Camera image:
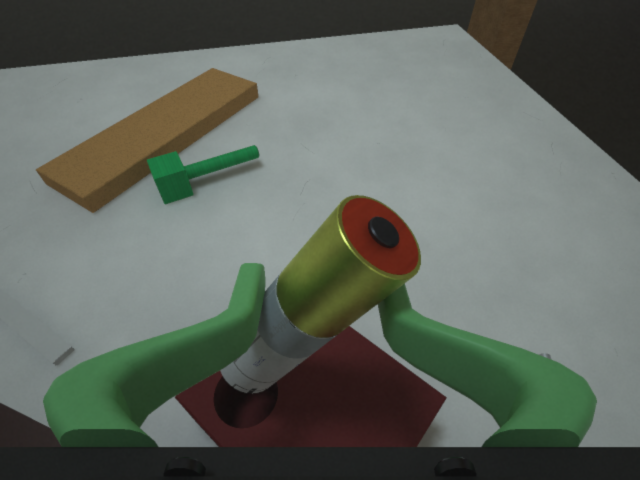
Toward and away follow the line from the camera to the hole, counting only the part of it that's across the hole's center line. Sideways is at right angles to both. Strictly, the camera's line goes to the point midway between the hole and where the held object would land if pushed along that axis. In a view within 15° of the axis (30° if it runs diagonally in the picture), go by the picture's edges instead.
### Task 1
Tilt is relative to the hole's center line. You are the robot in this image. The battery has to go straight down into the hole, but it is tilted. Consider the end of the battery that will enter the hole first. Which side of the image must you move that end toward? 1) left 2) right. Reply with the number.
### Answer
2
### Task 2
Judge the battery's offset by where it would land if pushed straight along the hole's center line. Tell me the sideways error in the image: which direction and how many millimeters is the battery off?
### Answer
Right, 5.0 mm
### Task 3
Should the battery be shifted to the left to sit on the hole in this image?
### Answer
Yes
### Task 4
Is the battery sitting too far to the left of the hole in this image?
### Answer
No
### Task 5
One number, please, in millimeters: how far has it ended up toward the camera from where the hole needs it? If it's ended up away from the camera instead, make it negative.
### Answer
-3.1 mm
